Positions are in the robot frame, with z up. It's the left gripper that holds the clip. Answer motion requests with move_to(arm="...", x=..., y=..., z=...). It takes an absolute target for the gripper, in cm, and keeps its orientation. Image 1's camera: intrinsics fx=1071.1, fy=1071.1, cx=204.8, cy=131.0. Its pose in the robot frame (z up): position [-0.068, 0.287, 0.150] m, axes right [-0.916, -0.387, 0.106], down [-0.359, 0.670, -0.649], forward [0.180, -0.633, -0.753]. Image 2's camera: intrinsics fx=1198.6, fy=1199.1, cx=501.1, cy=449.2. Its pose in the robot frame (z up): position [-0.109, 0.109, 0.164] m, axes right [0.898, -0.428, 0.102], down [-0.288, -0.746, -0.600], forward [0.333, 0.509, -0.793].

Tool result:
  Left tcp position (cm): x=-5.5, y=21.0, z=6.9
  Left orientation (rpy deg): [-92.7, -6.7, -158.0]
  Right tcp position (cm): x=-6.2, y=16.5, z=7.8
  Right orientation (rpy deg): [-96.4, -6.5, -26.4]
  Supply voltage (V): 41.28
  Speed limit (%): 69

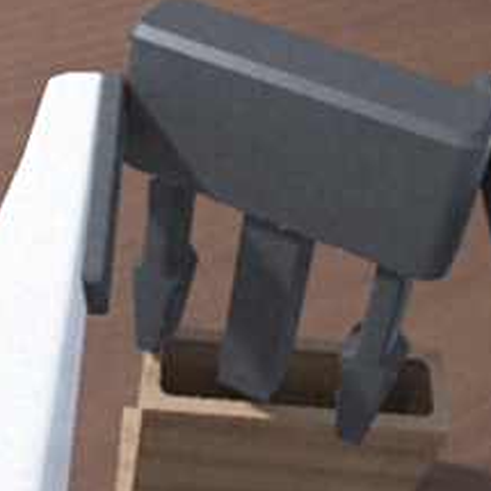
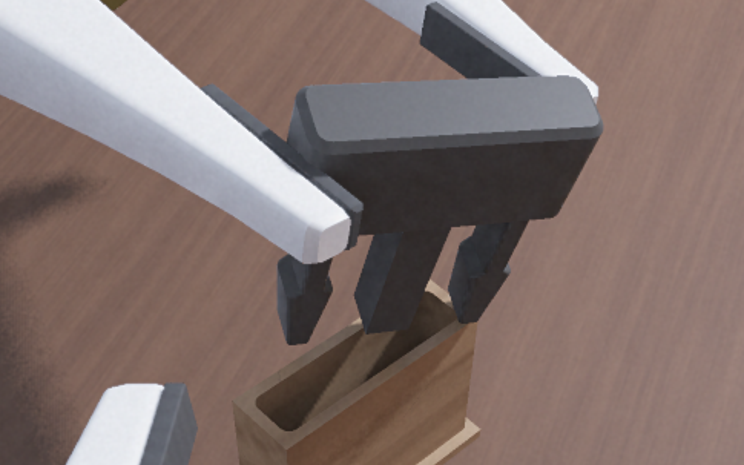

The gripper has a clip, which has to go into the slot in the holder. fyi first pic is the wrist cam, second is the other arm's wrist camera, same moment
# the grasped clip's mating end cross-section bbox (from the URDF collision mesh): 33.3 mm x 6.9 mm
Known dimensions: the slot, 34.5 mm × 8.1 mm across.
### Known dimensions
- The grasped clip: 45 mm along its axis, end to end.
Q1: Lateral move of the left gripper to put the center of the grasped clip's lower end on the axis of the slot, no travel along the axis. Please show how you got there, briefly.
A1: Now at x=-5.5, y=21.0, z=6.9
Move by x=-0.5, y=-0.4, z=0.0
x: -5.5 - 0.5 = -6.0
y: 21.0 - 0.4 = 20.6
z: 6.9 + 0.0 = 6.9
Answer: move_to(arm="left", x=-6.0, y=20.6, z=6.9)
